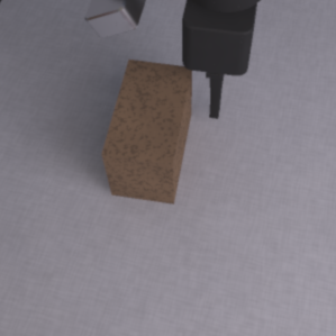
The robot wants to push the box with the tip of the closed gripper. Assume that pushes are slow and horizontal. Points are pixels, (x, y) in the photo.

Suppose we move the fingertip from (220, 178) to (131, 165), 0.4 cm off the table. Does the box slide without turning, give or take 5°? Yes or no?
No
